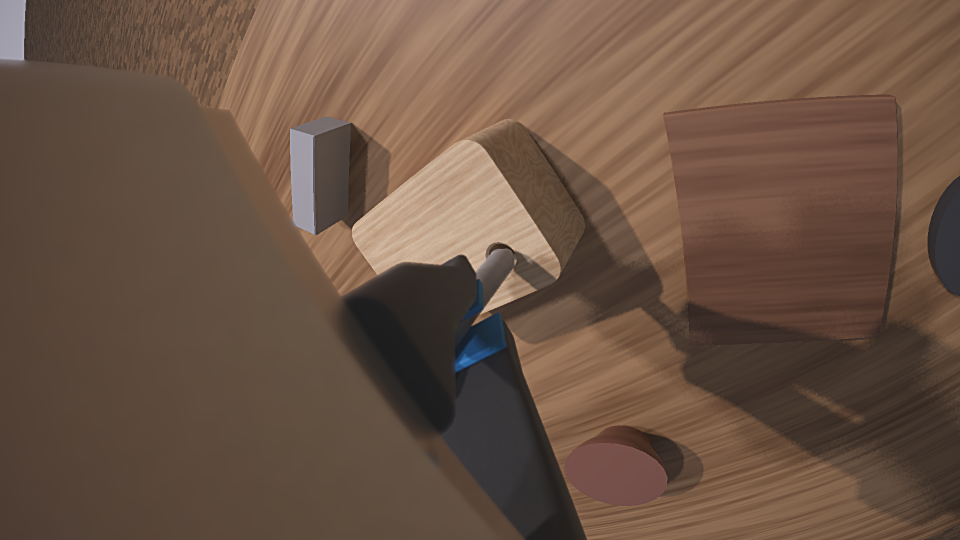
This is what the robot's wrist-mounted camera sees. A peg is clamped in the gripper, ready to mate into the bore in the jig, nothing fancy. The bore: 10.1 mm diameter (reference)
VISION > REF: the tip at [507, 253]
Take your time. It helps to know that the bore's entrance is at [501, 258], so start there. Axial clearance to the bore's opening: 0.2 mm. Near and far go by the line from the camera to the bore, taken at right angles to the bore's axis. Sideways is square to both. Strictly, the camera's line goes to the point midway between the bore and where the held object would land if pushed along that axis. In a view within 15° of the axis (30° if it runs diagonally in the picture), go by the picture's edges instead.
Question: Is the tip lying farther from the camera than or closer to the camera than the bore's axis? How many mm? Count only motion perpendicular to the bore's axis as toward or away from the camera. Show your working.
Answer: Tip at [507, 253], bore at [501, 258]
Gap along the axis ≈ 0.2 mm
Pushed straight in, it lands at [508, 253]
Its miss has a component of 7.6 px closer to the camera
Scale that way ≈ 2.41 px/mm
Offset = 7.6 / 2.41 = 3.2 mm
Final answer: 3.2 mm closer
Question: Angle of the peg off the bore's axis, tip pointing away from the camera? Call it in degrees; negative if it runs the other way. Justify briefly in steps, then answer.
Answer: If it were straight, the peg would be seen about 35° from end-on
It's seen about 35° from end-on
Its rear end leans 35 - 35 = 0°
Final answer: 0
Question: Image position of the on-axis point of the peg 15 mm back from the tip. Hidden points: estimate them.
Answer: [490, 275]
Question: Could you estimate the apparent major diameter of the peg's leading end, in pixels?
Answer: 11
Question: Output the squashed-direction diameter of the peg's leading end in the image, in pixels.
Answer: 9
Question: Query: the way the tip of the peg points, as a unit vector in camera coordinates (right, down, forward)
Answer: [0.41, -0.50, 0.76]
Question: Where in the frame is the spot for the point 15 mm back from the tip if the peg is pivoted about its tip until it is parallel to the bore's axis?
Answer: [490, 275]
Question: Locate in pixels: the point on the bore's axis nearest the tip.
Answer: [501, 258]
